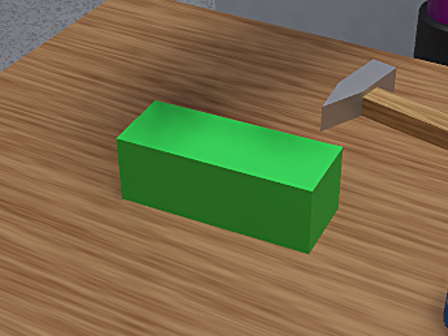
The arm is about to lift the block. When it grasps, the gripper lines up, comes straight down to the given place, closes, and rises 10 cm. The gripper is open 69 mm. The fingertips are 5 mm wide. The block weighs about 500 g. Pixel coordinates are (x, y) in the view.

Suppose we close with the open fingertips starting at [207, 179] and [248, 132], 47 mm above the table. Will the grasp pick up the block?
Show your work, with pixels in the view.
Way in: clear.
The fingers overlap it by 11 mm from their tips.
Width at the pads: 60 mm
Once gripped, the pads press on it head-on.
Weight: about 500 g
Center of mass: [228, 173], 1 mm horizontally from the middle of where it's gripped
The pads can hold that.
Answer: Yes.
